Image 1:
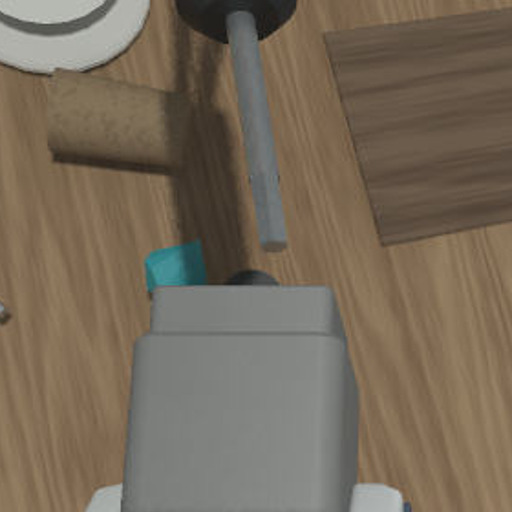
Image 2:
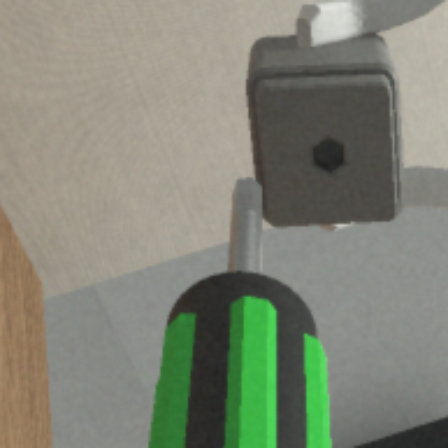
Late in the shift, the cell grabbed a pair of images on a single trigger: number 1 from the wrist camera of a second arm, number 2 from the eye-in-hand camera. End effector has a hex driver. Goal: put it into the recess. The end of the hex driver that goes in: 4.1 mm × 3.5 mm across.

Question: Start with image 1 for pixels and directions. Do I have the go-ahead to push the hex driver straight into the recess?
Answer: Not yet. Swing the hex driver's tail end 10 degrees right and 3 degrees to the near side, pivoting on its tip. Roll it 24 degrees counterclockwise, as seen from its tail end. Shift the hex driver 1.7 mm left and 11.2 mm to the near side. Then guide it straight in.
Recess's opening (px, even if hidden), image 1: [257, 315]
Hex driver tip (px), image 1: [274, 247]
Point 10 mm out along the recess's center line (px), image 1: [260, 237]
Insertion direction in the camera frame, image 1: [0.00, 0.97, -0.25]
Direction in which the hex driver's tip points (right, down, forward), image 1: [0.18, 0.95, -0.26]
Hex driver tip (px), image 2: [247, 189]
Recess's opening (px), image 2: [328, 156]
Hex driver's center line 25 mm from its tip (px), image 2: [244, 281]
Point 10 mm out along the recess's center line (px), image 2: [330, 174]
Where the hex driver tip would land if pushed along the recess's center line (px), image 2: [250, 163]
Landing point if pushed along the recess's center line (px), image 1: [269, 347]
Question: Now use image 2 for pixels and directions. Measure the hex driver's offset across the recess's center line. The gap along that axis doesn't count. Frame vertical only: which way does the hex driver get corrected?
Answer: Toward the top
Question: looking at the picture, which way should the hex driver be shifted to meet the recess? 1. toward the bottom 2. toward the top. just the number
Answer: 2
